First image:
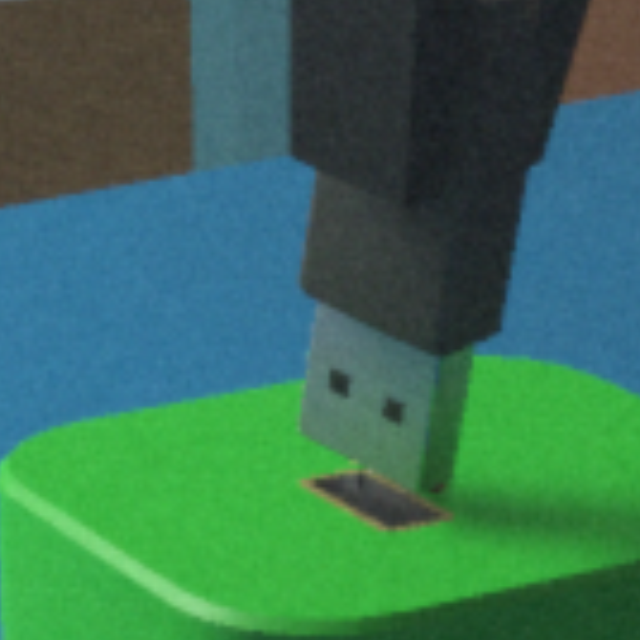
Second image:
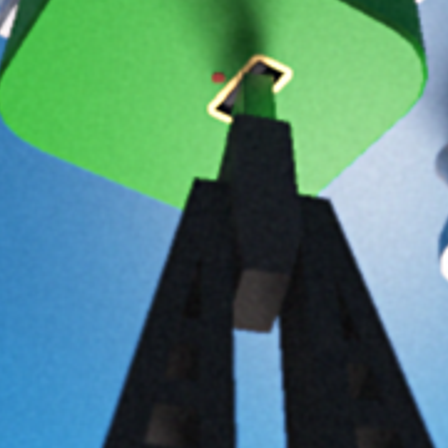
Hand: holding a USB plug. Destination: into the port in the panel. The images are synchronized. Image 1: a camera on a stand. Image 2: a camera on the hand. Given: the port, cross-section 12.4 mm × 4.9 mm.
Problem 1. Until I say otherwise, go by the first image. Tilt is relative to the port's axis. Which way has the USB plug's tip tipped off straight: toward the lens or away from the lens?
Away from the lens, by 8°.
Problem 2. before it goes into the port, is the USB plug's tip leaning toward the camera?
no
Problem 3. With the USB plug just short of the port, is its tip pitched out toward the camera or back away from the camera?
Back away from the camera
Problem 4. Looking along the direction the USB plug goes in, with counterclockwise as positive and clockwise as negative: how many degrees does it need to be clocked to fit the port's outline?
-21°
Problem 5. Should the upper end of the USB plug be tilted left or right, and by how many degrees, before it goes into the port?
Left, 10 degrees
